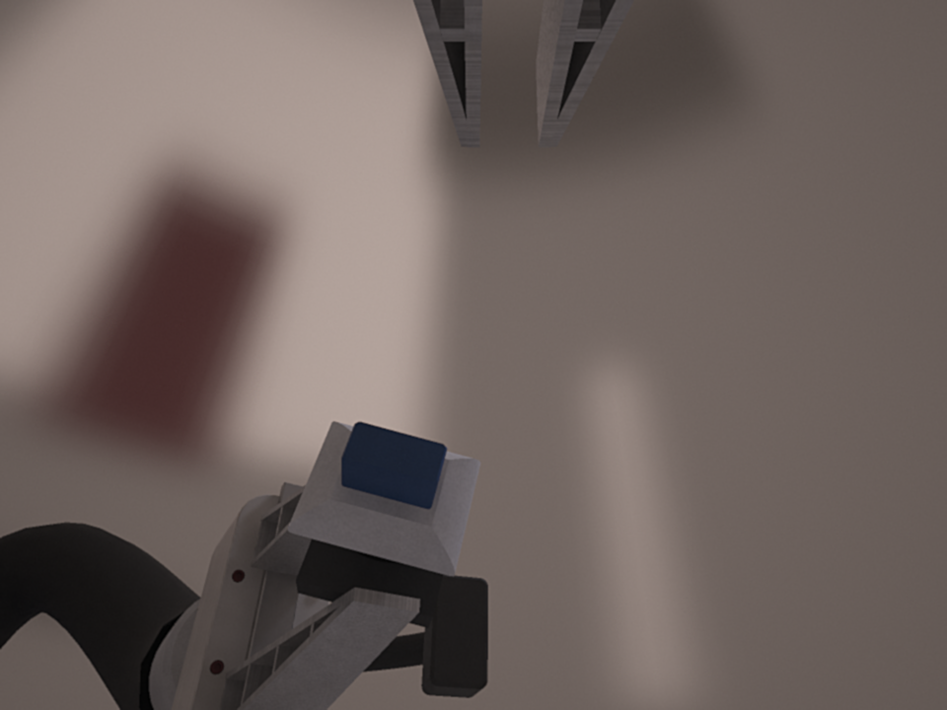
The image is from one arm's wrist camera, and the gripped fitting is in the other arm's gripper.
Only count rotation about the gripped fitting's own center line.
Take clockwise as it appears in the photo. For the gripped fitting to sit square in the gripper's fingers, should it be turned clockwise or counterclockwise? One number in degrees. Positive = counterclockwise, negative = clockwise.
11
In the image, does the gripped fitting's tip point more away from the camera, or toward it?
toward
